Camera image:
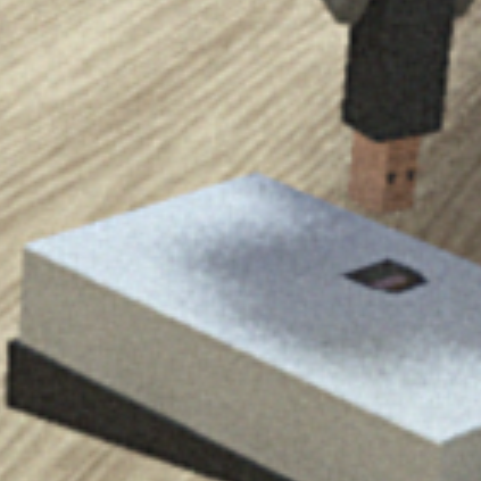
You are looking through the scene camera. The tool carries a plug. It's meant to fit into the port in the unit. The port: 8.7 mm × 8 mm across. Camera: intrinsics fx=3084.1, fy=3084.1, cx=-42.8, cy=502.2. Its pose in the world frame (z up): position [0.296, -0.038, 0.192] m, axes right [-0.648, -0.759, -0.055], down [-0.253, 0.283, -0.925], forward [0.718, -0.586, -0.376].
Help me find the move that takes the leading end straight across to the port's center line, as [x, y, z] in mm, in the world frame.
[-2.4, -0.2, -0.3]
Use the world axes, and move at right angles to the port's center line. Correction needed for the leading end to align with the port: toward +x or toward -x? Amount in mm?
-x, 2.4 mm
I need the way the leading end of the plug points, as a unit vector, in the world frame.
[0.13, 0.00, -0.99]
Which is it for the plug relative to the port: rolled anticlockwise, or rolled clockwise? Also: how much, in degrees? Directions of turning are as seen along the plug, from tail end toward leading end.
Unclear from this view: probably between 23 degrees clockwise and 7 degrees anticlockwise. A closer look or another angle would help.
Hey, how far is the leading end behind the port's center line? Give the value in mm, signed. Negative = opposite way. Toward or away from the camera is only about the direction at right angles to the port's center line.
1.4
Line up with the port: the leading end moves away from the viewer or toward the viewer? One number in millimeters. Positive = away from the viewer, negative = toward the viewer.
-1.4
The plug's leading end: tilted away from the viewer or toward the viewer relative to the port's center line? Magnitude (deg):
0 degrees
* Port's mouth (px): [388, 277]
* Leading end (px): [383, 203]
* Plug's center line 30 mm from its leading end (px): [402, 10]
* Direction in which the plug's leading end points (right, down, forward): [-0.03, 0.88, 0.47]
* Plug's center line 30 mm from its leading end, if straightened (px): [402, 10]
